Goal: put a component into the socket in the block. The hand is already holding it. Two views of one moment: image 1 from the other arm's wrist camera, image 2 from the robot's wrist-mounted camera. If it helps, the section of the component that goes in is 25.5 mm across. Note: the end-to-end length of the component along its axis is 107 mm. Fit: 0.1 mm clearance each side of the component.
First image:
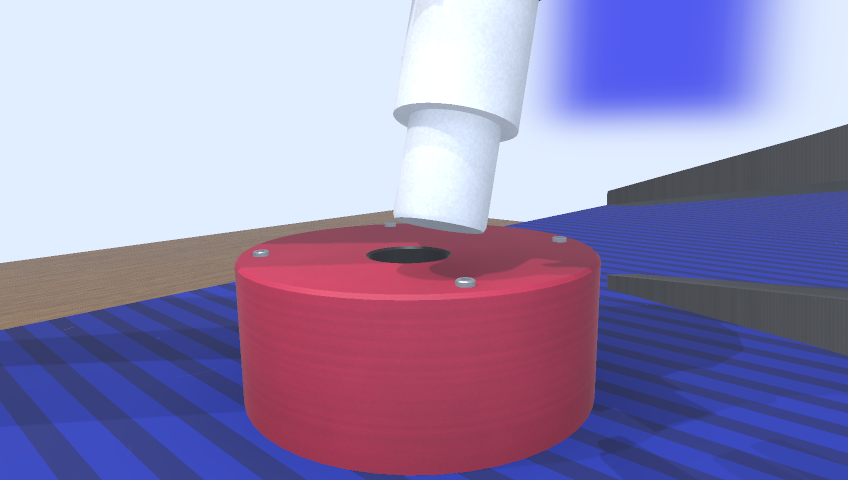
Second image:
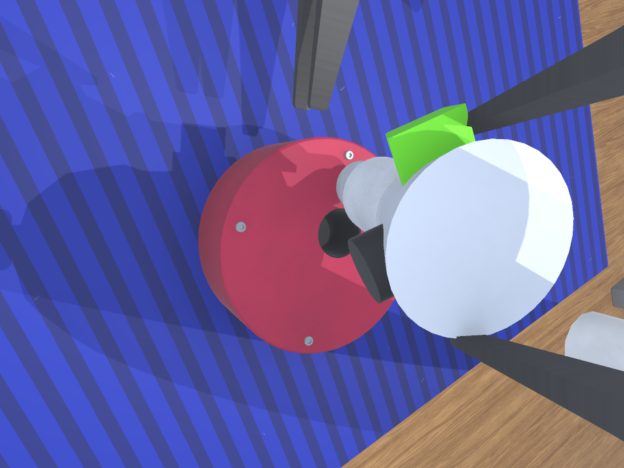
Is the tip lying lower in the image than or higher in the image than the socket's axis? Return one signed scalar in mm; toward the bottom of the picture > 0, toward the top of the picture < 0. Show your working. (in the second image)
Tip at (359, 185), socket at (339, 233)
Gap along the axis ≈ 12.8 mm
Pushed straight in, it lands at (345, 184)
Its miss has a component of 48.8 px toward the top of the picture
Scale that way ≈ 1.85 px/mm
Offset = 48.8 / 1.85 = 26.4 mm
So: -26.4
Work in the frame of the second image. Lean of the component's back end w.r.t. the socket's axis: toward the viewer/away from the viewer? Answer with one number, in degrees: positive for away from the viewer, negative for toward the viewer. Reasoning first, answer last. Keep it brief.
Tip at (359, 185)
50 mm back along its center line: (399, 204)
If it were straight, that would be at (428, 188)
The difference has a component of 22.6 px toward the viewer
At about 1.89 px/mm, that's 22.6 / 1.89 = 12.0 mm
Its back end leans asin(12.0 / 50) = 14° that way, so its tip points away from the viewer
So: -14
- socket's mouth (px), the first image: (408, 254)
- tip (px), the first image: (438, 225)
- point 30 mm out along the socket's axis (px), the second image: (372, 240)
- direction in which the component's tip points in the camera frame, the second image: [-0.21, -0.26, 0.94]
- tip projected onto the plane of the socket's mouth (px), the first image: (439, 271)
